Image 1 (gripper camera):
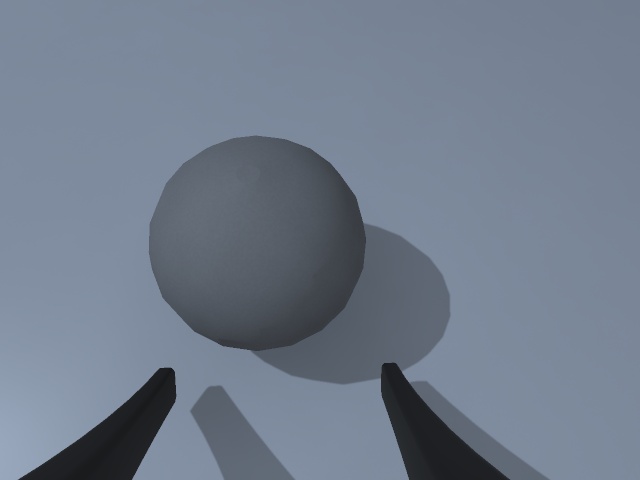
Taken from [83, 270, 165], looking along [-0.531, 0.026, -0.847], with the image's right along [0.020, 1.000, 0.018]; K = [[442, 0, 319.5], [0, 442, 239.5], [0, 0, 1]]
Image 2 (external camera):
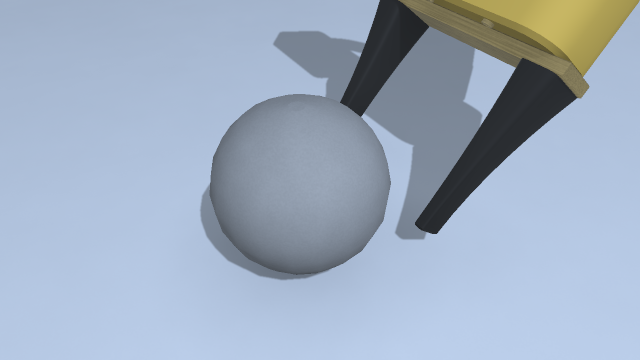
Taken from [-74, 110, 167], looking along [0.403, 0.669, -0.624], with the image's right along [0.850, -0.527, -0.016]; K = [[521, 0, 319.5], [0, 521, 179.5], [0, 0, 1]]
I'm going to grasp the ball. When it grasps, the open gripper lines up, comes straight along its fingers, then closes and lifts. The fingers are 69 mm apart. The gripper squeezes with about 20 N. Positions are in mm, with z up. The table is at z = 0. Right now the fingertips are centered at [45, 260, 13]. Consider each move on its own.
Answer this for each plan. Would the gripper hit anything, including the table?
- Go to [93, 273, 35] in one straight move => No.
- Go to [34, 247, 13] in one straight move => No.
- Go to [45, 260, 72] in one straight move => No.
